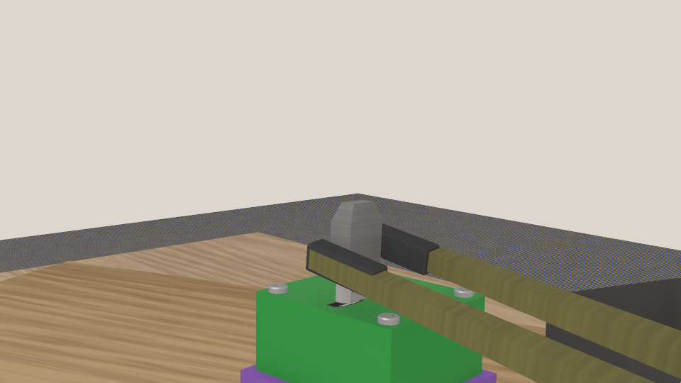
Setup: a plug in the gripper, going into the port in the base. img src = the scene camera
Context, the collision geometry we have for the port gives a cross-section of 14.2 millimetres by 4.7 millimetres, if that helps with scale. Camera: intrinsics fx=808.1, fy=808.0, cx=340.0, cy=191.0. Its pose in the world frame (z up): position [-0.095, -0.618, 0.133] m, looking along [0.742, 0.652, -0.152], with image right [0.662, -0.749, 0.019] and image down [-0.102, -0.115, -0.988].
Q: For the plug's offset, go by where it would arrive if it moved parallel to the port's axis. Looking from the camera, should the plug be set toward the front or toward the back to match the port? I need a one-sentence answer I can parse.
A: It should be set toward the back.

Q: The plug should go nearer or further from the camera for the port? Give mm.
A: Further, 6 mm.
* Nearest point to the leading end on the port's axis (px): (347, 294)

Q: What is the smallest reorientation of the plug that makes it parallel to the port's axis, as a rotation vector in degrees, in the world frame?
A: [1, -3, 0]
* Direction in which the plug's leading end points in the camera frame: [-0.04, 0.99, 0.11]

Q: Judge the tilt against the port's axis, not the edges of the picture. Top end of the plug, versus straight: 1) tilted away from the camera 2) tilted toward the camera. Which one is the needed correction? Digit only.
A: 2

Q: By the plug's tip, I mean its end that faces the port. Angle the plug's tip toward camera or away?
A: away
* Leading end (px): (353, 299)
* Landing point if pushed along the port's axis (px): (353, 307)
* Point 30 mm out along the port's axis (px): (349, 215)

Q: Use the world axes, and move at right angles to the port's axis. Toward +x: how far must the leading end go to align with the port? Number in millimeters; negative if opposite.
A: 3

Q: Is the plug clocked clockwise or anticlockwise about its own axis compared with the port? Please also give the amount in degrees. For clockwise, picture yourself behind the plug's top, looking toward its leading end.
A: Anticlockwise, 4 degrees

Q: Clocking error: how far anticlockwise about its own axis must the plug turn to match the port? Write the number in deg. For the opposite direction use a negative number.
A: -4
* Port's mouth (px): (347, 302)
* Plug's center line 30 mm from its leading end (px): (357, 210)

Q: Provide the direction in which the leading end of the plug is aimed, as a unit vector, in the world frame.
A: [-0.04, -0.01, -1.00]
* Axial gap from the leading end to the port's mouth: 3 mm
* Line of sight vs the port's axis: 73 degrees

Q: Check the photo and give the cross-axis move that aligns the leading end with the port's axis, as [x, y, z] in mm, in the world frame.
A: [3.3, 5.5, 0.0]
